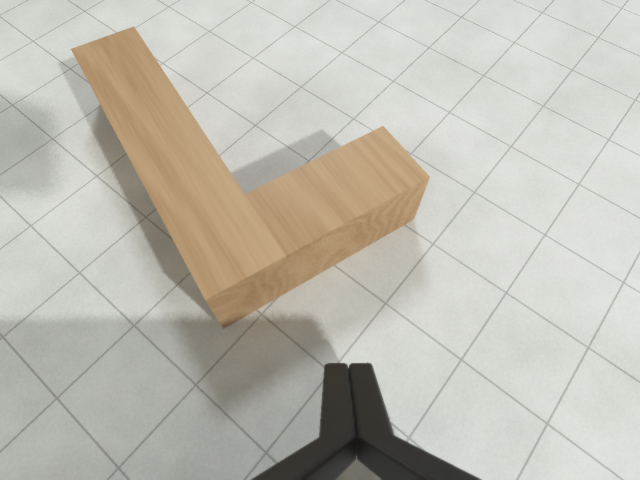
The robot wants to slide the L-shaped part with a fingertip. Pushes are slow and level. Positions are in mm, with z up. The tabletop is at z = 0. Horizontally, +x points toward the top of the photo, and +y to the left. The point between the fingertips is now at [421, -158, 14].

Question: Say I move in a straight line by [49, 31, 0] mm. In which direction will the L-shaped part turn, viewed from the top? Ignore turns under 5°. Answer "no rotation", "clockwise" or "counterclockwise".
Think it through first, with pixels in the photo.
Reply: The push goes from [348, 375] to [258, 237].
In the photo, it goes mostly up.
The center of mass is at [222, 176].
The push's line passes through the center of mass.
Pushing up, through the center of mass, slides it with almost no turn.
Answer: no rotation
